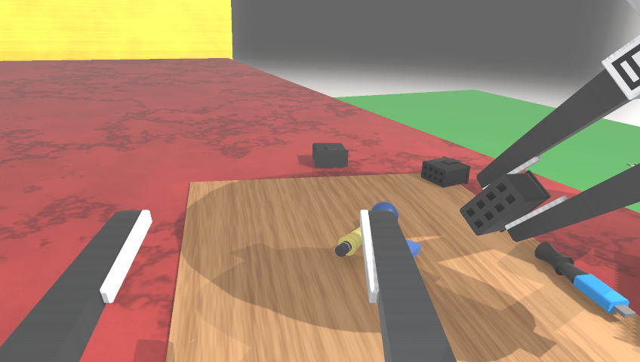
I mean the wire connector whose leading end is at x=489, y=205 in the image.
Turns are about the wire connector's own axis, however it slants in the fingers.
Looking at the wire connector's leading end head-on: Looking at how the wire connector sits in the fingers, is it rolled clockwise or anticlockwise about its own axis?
anticlockwise
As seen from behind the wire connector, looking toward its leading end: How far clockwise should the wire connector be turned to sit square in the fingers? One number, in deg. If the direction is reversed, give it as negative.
-9
